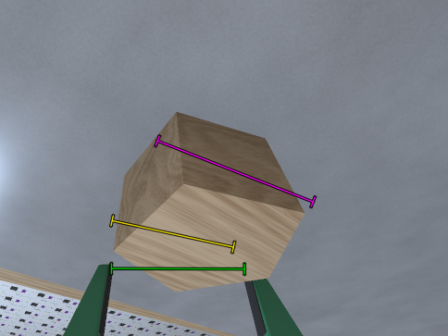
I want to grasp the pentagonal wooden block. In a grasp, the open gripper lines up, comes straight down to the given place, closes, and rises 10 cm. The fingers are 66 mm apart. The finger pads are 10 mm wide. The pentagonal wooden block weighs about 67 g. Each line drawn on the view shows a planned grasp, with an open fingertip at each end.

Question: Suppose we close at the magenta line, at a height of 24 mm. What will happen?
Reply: It's held firmly, and lifts cleanly.
